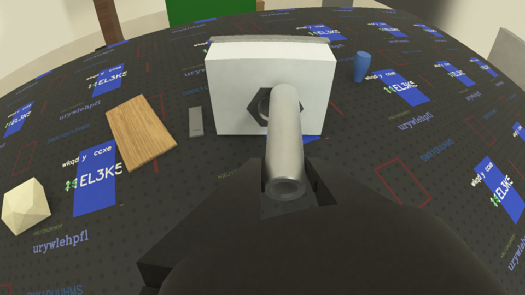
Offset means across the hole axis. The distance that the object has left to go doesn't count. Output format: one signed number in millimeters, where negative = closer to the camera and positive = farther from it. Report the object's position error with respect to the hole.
-19.6
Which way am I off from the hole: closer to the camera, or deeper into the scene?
Closer to the camera.
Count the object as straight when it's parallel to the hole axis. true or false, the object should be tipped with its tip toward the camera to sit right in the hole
true
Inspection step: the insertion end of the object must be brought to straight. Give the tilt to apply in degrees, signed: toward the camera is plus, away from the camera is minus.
3°
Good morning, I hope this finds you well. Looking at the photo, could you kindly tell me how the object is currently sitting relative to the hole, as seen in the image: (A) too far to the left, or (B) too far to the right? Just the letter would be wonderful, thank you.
B
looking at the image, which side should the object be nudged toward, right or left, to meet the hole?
left
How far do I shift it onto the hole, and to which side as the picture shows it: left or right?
8.8 mm to the left
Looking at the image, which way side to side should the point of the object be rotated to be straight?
Left
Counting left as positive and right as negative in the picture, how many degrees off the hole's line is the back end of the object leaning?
3°
